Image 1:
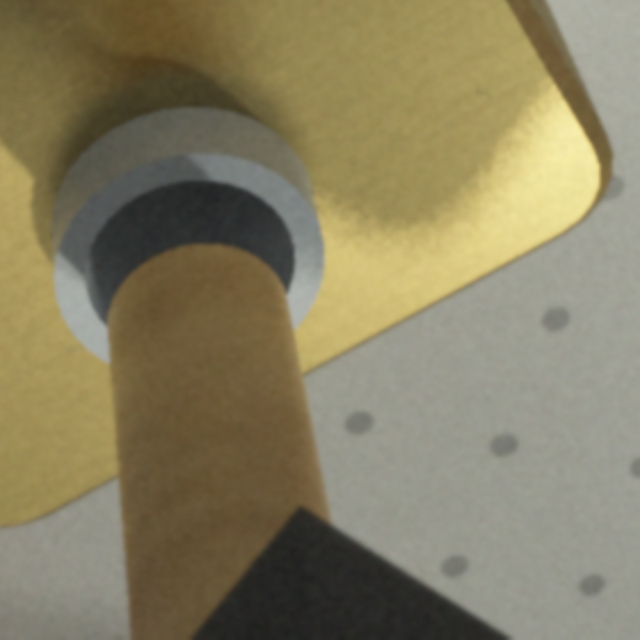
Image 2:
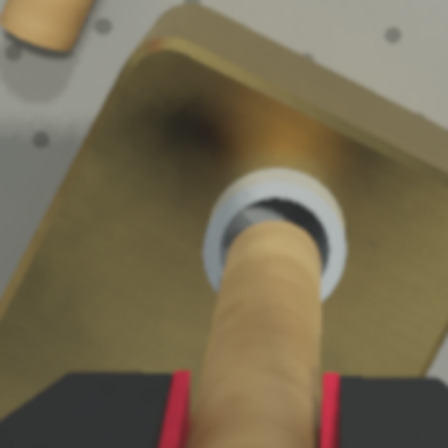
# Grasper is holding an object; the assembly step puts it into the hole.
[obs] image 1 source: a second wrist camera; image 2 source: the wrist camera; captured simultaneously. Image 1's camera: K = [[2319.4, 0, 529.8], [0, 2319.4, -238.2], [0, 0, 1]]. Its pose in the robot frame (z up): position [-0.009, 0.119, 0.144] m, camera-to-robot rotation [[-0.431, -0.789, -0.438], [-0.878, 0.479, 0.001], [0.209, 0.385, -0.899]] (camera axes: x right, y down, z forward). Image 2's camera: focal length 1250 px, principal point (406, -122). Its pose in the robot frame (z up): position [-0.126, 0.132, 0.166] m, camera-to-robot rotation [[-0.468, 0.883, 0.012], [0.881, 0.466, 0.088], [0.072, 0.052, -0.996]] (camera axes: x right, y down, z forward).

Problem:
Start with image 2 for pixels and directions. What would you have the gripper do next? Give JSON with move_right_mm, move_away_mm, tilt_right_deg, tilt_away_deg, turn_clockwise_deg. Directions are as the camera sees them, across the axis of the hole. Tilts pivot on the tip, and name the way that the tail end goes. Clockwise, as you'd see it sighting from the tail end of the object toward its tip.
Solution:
{"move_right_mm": 0.0, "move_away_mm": 0.0, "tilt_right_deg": 0, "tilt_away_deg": 0, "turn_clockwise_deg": 0}
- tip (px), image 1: (198, 320)
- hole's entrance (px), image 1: (191, 269)
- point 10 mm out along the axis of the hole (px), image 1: (205, 378)
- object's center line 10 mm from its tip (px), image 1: (214, 436)
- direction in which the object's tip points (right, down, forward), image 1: [-0.21, -0.38, 0.90]
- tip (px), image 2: (273, 267)
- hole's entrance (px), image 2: (274, 251)
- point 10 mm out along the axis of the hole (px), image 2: (271, 285)
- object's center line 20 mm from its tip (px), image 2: (264, 349)
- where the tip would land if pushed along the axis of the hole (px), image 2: (274, 251)
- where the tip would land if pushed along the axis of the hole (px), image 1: (191, 269)
